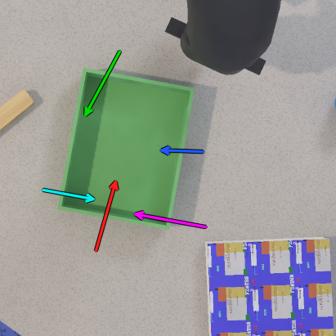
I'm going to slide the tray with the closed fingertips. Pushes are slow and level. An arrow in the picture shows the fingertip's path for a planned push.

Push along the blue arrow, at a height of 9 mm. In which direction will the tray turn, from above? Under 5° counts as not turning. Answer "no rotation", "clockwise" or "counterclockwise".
no rotation
